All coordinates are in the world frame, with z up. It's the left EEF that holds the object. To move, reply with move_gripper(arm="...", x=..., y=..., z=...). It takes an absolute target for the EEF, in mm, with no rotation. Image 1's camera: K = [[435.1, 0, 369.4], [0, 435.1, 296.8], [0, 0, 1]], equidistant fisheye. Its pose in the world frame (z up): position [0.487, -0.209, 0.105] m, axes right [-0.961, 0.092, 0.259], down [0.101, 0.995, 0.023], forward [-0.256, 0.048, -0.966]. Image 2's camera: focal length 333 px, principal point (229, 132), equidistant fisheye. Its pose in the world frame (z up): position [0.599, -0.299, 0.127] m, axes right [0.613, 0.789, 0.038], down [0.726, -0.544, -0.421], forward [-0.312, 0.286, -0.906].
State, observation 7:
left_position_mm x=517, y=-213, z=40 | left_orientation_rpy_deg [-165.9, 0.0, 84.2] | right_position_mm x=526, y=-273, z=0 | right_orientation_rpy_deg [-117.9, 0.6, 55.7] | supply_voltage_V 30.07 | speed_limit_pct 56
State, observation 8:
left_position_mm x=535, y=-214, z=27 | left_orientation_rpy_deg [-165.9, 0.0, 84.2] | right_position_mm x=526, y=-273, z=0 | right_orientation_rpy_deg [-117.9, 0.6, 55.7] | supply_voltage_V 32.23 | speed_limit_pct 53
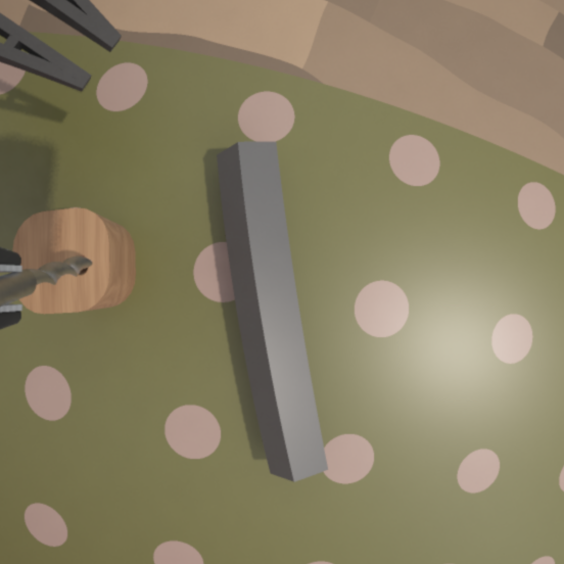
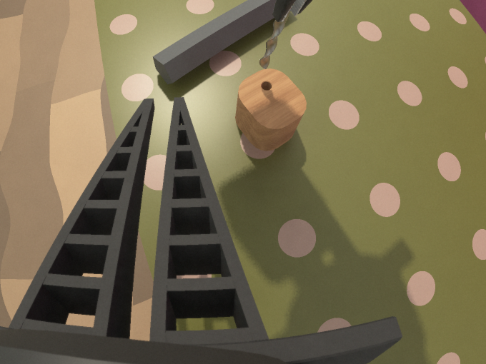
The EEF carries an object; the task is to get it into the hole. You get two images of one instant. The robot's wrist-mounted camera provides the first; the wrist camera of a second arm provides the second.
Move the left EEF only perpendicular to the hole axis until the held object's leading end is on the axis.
move_gripper(arm="left", x=541, y=-215, z=27)

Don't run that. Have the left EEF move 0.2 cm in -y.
move_gripper(arm="left", x=535, y=-216, z=27)
